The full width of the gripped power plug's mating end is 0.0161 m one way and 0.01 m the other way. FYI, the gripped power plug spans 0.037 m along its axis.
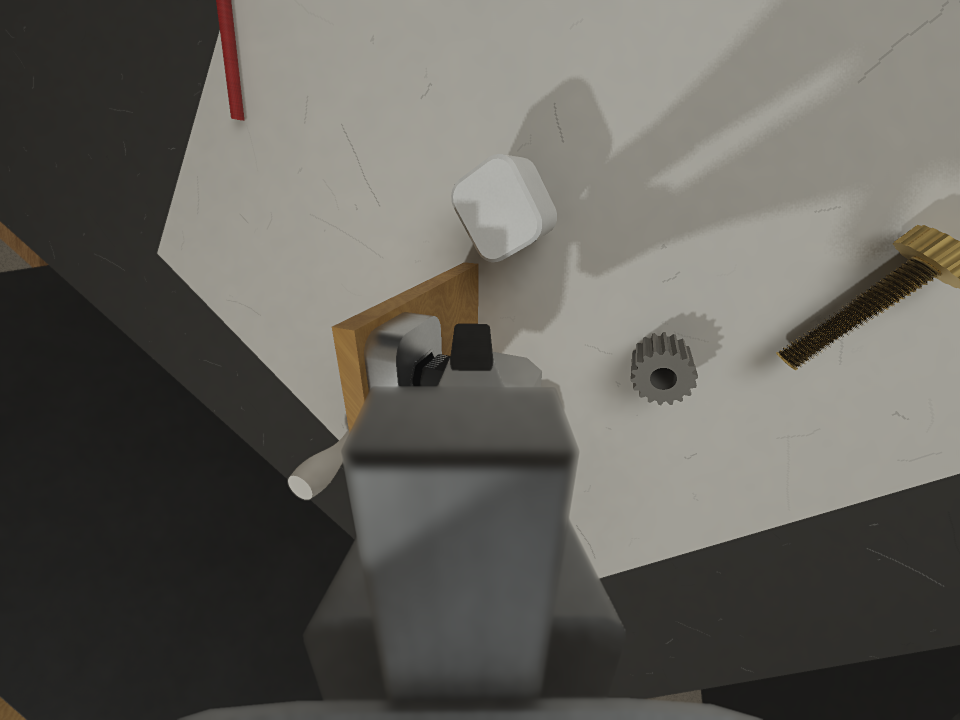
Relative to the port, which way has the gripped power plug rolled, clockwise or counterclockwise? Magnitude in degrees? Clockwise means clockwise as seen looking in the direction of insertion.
0°

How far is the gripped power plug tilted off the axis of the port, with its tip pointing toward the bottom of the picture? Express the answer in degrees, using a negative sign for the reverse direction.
0

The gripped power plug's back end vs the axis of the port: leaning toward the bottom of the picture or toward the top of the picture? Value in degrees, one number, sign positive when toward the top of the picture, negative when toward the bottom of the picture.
0

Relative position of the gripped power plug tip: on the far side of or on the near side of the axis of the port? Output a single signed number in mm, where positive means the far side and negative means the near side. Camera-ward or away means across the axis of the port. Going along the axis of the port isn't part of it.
0.1

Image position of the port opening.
(424, 372)

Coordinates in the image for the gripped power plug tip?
(431, 373)

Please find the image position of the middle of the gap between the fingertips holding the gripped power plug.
(472, 374)

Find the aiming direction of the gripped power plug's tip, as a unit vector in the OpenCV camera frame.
[-0.93, -0.17, 0.31]

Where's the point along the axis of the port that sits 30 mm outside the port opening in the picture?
(507, 388)

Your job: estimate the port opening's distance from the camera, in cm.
13.3 cm

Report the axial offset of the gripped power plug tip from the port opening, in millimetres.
2.5 mm

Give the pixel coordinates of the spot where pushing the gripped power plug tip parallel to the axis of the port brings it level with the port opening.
(424, 371)

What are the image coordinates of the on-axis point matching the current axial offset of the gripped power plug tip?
(431, 373)
